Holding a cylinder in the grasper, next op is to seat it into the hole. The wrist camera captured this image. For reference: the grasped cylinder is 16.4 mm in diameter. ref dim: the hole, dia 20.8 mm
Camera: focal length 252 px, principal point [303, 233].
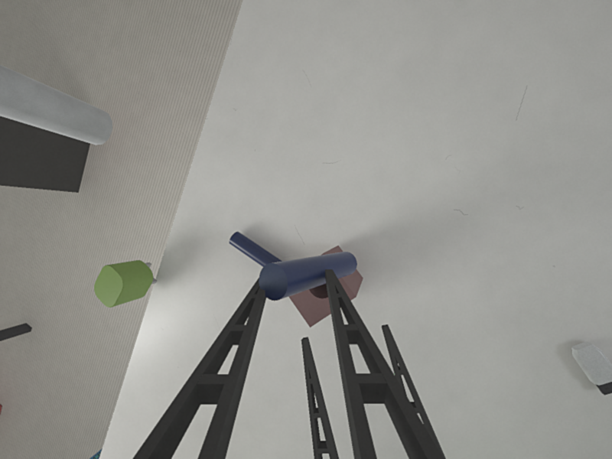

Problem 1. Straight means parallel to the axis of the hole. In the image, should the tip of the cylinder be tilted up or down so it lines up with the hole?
up
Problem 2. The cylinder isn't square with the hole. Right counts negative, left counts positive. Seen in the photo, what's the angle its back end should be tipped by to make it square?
-16°
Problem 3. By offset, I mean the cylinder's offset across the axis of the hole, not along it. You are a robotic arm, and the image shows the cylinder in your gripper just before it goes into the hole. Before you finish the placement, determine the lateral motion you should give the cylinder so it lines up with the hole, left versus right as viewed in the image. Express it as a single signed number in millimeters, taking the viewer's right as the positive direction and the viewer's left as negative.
-19.5 mm
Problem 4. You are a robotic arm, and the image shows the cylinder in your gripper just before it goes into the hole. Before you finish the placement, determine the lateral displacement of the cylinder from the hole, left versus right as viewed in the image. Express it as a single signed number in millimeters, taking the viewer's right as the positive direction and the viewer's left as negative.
+19.5 mm
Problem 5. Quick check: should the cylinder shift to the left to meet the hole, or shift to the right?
It should shift to the left.
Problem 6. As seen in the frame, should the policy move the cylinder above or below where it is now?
Below
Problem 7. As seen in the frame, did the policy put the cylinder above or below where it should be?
Above
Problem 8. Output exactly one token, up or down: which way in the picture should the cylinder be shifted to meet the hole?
down
